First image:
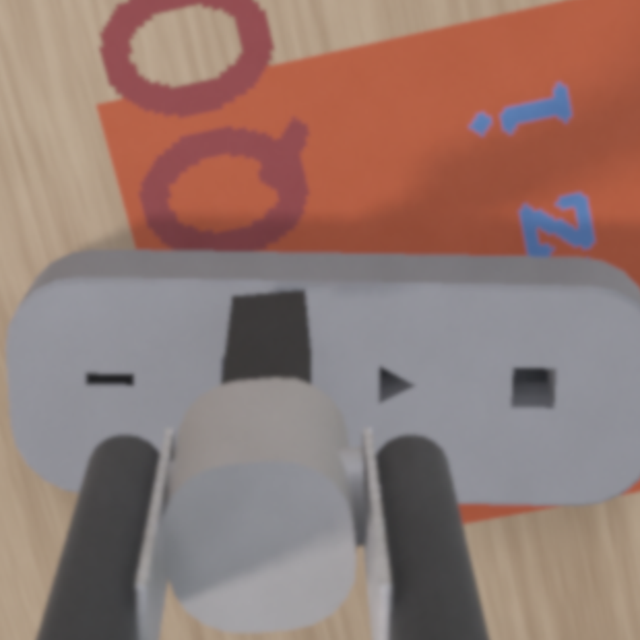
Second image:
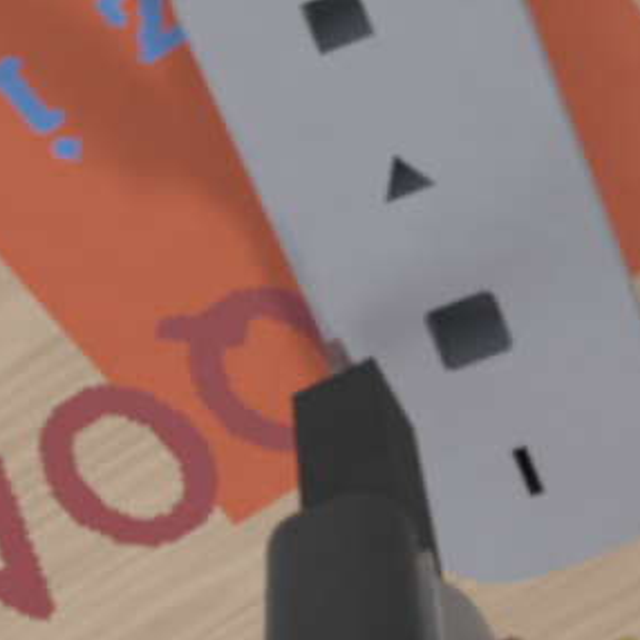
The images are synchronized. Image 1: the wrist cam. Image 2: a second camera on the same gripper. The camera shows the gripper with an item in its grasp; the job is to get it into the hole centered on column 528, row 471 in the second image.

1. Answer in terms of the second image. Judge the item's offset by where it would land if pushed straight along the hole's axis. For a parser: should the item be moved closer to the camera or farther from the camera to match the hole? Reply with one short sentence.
It should be moved farther from the camera.
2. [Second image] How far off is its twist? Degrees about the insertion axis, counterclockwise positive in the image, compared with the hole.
+5
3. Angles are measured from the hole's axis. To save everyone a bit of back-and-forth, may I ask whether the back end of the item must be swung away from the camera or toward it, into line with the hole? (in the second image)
Away
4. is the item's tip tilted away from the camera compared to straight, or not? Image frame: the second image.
yes
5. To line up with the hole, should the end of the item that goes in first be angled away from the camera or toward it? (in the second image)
toward
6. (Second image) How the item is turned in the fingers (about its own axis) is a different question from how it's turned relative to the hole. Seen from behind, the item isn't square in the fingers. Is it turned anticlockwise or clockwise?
anticlockwise
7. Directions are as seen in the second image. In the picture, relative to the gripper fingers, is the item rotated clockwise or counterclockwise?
It's rotated counterclockwise.
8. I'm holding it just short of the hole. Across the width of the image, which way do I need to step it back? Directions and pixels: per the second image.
To the right.
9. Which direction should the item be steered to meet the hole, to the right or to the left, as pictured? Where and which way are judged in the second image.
It should be steered to the right.
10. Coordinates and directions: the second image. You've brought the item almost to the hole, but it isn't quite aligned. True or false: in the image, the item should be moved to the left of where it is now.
False
